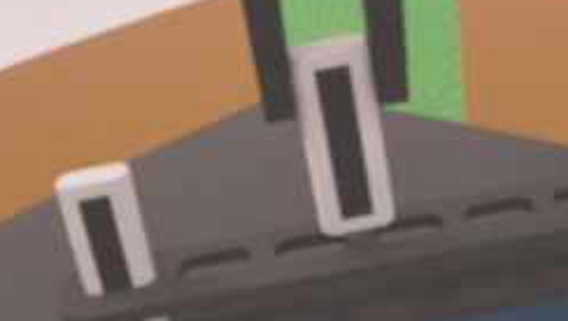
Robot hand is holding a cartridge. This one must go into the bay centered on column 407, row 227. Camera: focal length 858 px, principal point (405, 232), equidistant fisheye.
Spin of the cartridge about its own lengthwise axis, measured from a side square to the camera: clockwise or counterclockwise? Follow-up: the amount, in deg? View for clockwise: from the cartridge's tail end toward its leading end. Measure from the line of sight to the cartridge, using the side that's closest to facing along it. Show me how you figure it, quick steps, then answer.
Across its leading end, its midline runs from (323, 228) to (391, 214)
Square to the camera, that would run from (323, 227) to (391, 215)
So it's rolled about 2° counterclockwise
Answer: 2 deg counterclockwise
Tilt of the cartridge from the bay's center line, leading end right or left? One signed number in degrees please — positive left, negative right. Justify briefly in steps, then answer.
Leading end at (357, 221)
50 mm back along its center line: (333, 82)
If it were straight, that would be at (340, 80)
The difference has a component of 7.2 px left
At about 3.2 px/mm, that's 7.2 / 3.2 = 2.2 mm
Its tail end leans asin(2.2 / 50) = 3° that way, so its leading end points right
Answer: -3
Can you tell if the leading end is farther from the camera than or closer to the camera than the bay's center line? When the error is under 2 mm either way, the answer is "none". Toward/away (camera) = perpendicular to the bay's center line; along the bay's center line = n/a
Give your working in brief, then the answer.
Leading end at (357, 221), bay at (407, 227)
Gap along the axis ≈ 7.6 mm
Pushed straight in, it lands at (360, 241)
Its miss has a component of 9.0 px closer to the camera
Scale that way ≈ 1.36 px/mm
Offset = 9.0 / 1.36 = 6.6 mm
Answer: closer
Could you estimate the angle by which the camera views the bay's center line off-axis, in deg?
62
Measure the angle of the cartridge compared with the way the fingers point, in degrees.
5
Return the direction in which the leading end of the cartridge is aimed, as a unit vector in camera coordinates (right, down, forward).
[0.13, 0.86, 0.49]
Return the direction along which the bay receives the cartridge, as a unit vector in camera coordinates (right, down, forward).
[0.09, 0.88, 0.47]
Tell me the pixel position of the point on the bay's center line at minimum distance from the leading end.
(405, 207)
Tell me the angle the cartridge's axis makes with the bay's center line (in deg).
3
